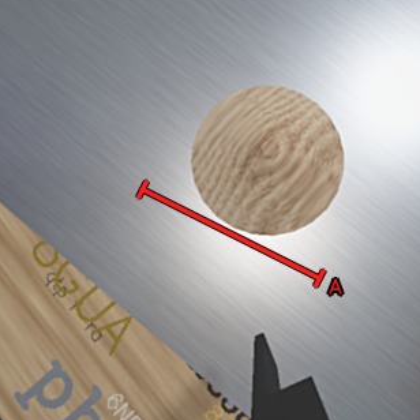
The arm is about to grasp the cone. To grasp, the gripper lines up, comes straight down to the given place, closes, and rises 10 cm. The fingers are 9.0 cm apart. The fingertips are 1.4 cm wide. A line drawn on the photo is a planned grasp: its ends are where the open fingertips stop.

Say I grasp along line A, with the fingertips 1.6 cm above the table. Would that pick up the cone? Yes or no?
No
